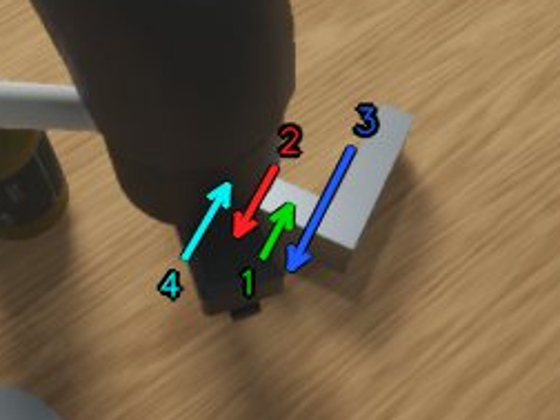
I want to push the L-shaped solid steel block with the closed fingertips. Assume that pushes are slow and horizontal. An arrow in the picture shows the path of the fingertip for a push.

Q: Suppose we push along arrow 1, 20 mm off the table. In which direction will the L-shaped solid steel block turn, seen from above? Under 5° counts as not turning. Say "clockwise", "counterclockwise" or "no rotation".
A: clockwise
